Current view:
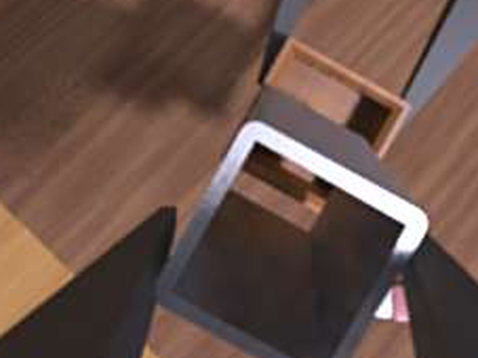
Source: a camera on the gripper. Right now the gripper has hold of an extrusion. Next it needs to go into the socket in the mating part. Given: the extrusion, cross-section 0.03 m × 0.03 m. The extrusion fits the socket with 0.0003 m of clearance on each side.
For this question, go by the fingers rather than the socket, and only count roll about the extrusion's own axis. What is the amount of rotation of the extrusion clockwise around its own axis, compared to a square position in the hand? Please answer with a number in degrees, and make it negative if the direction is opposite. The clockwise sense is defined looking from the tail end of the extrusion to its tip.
+27
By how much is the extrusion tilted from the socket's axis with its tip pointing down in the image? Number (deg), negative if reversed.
0
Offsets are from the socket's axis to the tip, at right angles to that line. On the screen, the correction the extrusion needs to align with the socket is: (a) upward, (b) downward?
(a) upward
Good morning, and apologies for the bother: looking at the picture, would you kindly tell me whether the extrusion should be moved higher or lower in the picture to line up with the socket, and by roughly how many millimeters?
Higher, by 6.8 mm
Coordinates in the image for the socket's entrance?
(316, 132)
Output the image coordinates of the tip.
(289, 164)
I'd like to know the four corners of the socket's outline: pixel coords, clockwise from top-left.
(294, 54), (394, 110), (338, 209), (238, 154)
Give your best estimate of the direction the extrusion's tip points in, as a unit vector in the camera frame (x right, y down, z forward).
[-0.03, -0.05, 1.00]
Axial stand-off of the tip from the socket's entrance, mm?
Hard to tell from nearly end-on: about 0 to 19 mm. A look from the side would help.
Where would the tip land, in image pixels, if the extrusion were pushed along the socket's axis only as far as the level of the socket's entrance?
(289, 157)
